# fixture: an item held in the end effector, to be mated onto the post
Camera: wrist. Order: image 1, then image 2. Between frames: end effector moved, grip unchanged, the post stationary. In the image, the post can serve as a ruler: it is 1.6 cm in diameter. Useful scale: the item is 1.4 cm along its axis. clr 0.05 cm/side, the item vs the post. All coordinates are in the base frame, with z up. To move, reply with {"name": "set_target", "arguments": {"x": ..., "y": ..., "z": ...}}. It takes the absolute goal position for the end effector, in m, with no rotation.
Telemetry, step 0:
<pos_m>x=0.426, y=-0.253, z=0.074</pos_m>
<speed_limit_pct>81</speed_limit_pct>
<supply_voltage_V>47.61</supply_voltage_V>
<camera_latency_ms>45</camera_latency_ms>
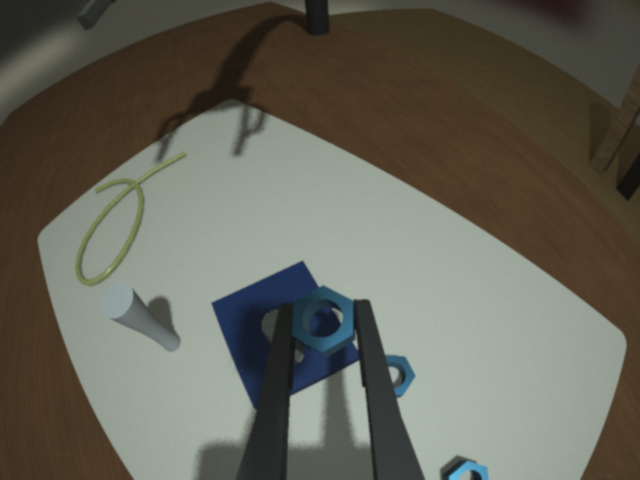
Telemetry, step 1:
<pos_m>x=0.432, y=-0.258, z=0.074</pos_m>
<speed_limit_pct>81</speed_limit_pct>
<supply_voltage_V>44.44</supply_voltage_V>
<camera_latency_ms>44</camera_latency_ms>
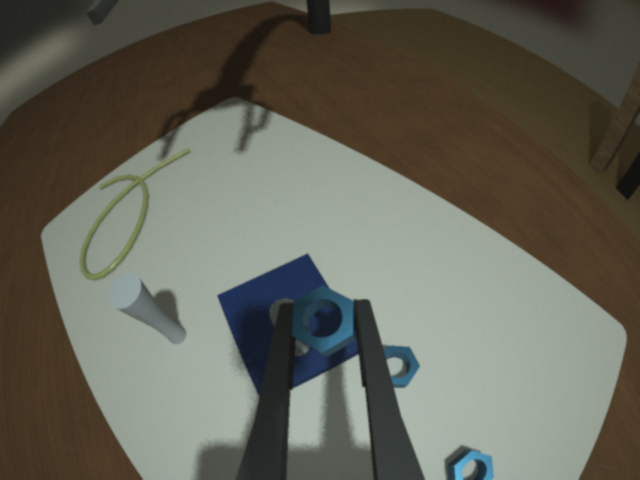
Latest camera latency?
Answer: 44 ms
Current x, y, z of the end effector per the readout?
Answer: x=0.432, y=-0.258, z=0.074
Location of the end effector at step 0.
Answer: x=0.426, y=-0.253, z=0.074
